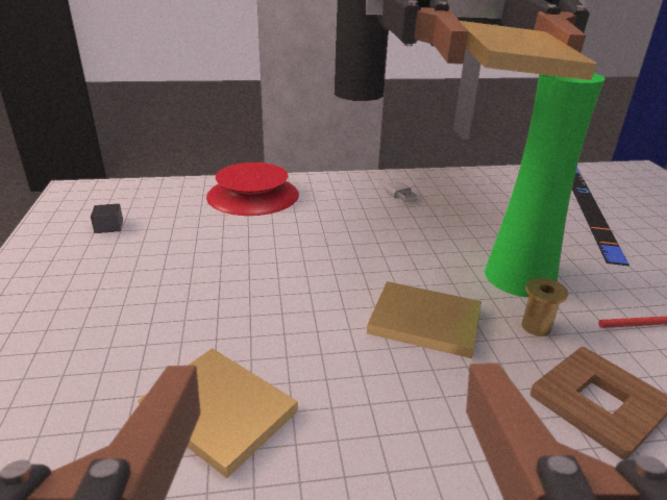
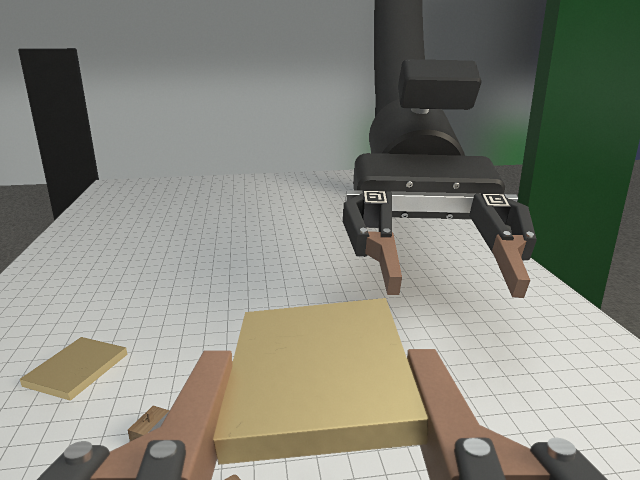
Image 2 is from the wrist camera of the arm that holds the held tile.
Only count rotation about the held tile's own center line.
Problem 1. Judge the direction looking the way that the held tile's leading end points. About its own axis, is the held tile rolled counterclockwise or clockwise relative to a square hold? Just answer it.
Counterclockwise
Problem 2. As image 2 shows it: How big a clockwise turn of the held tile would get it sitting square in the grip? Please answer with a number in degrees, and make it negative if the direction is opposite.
5
